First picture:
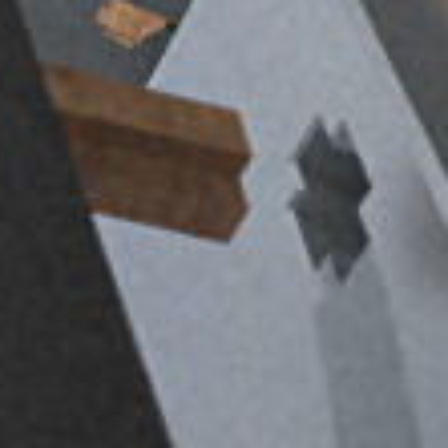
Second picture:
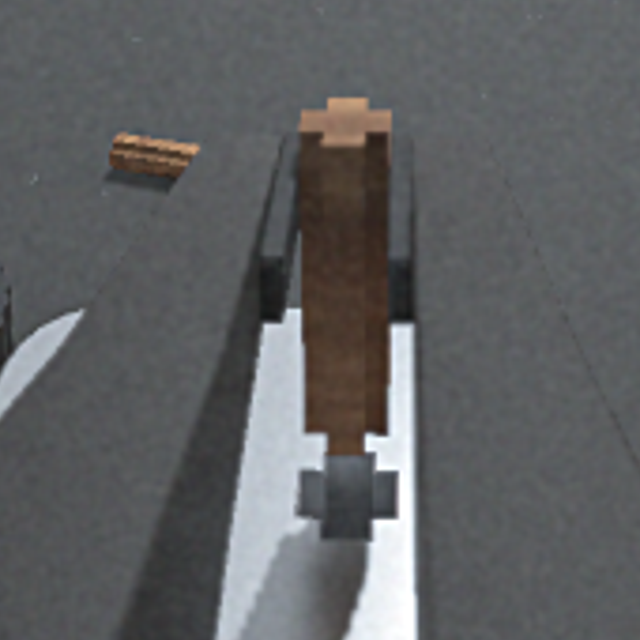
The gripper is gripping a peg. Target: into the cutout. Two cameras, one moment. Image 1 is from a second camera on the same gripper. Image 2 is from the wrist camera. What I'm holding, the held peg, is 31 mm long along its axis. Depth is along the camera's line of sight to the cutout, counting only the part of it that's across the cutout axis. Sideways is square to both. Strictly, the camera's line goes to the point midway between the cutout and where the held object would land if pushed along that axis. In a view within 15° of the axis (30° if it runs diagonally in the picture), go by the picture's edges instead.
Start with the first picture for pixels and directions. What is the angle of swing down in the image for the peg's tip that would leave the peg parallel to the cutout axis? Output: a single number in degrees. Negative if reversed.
0
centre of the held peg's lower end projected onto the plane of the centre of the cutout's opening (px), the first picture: [327, 198]
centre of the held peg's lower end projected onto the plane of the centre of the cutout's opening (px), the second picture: [348, 494]
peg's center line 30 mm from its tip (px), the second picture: [345, 130]
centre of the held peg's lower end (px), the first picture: [222, 172]
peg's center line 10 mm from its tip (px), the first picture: [92, 140]
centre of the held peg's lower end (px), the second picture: [347, 420]
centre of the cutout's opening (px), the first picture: [326, 198]
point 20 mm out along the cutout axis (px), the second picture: [346, 310]
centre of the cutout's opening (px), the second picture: [347, 493]
